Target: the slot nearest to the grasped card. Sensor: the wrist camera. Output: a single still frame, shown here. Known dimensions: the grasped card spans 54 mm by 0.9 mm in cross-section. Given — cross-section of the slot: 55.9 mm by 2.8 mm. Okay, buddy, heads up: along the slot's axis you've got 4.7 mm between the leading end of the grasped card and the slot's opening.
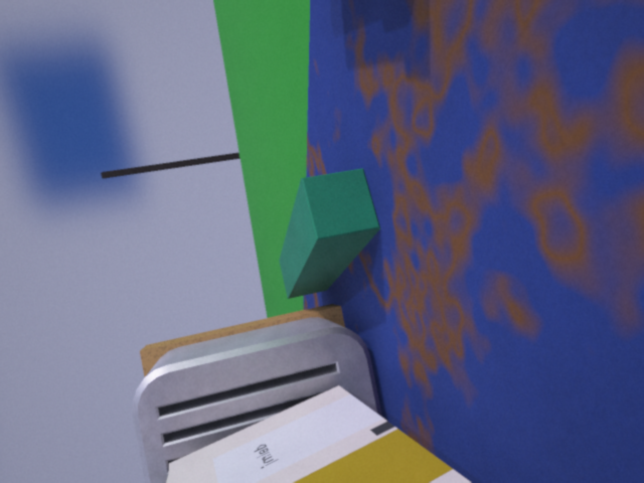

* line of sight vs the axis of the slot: 17°
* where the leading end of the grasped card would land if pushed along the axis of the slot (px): (258, 418)

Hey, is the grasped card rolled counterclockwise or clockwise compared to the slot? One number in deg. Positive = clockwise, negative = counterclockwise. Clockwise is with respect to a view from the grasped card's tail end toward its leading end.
-8

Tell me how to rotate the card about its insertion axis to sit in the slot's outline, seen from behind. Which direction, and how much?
Clockwise, 8 degrees

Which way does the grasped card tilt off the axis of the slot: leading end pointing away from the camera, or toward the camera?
toward
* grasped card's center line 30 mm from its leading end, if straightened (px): (268, 462)
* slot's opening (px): (256, 414)
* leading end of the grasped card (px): (259, 423)

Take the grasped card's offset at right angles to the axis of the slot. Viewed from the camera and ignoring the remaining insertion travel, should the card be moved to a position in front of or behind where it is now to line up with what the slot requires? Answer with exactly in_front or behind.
in_front

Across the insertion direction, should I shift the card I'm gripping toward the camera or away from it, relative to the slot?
I should shift it toward the camera.

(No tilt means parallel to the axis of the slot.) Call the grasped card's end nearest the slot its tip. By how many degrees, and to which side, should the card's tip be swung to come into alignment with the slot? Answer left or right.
6 degrees, right

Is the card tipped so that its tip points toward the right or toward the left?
Its tip points toward the left.
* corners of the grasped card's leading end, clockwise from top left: (173, 461), (334, 387), (335, 389), (174, 463)
